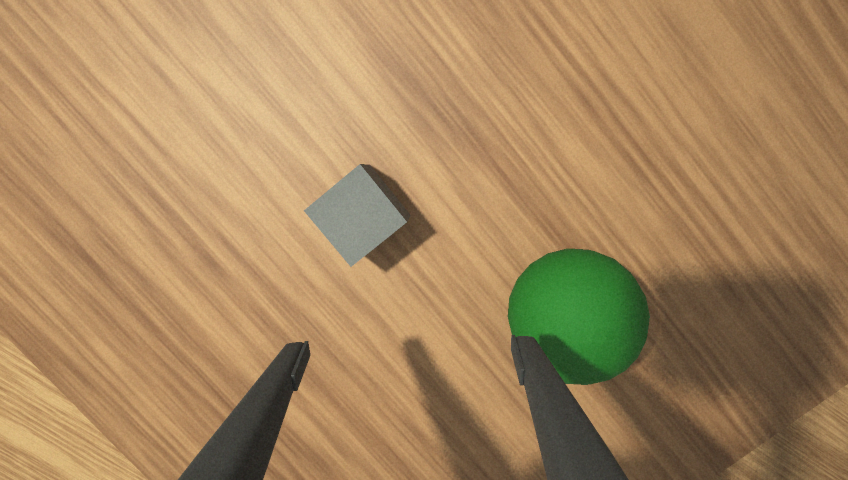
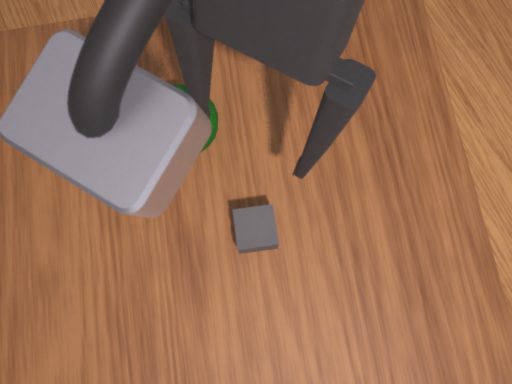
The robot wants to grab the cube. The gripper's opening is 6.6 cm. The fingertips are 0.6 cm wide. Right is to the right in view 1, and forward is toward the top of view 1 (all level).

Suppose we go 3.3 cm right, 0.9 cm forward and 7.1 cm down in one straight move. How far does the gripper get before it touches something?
About 3.4 cm
